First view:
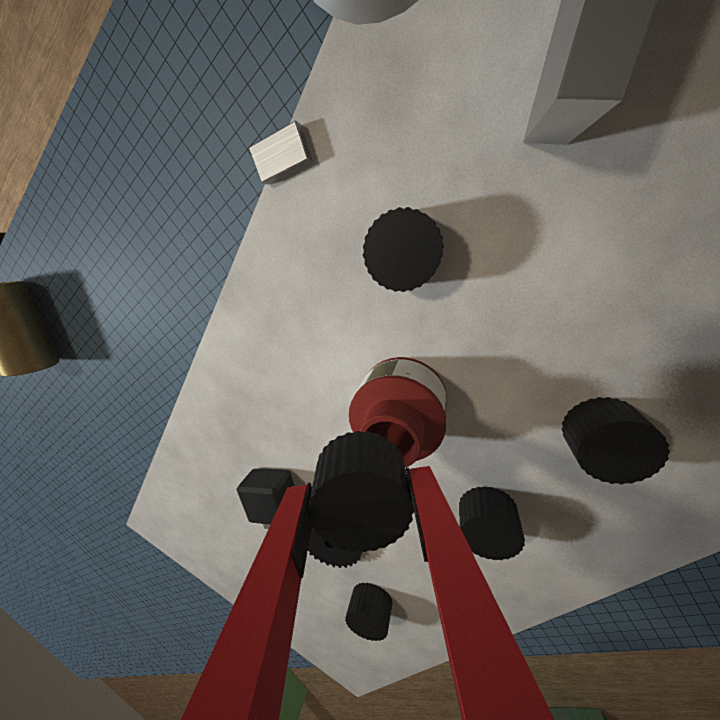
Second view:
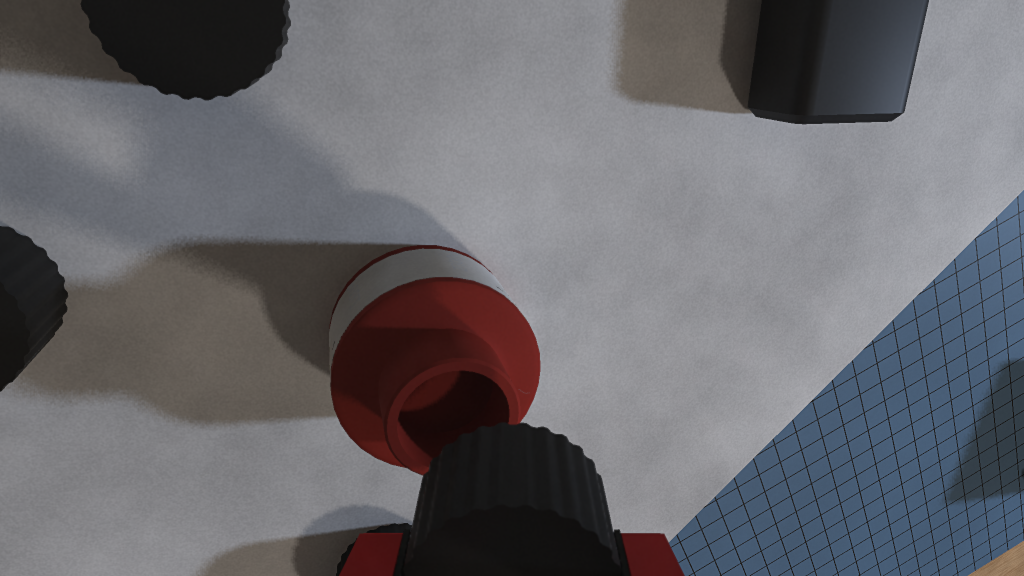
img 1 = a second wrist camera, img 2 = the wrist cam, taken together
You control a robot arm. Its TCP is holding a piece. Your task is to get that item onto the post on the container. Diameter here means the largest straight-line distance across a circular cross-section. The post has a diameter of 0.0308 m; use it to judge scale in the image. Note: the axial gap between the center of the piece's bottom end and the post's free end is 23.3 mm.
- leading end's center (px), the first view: [360, 468]
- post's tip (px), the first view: [388, 444]
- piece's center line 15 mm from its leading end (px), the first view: [360, 496]
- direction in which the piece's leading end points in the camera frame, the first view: [0.00, -0.34, 0.94]
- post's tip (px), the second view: [454, 421]
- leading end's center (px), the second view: [512, 502]
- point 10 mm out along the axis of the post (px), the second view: [463, 447]
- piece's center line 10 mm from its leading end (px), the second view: [512, 539]
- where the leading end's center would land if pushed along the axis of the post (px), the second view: [484, 435]
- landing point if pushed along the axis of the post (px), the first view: [373, 435]
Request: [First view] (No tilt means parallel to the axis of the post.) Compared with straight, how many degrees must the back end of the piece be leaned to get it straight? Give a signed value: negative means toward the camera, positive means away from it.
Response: +6°
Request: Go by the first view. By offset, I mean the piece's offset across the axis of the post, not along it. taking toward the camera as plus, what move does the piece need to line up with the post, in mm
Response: -1.7 mm
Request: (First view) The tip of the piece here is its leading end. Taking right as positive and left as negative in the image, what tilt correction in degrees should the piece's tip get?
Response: 15°
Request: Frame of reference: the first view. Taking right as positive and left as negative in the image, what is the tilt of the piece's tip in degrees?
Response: -15°
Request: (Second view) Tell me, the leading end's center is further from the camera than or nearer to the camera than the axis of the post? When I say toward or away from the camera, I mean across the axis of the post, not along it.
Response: further
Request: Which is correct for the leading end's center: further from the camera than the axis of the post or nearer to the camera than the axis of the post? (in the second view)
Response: further
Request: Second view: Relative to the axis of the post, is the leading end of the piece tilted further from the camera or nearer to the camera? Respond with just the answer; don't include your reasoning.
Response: further
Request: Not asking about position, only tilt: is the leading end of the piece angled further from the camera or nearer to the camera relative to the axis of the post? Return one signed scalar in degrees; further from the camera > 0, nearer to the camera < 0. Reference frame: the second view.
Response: +6
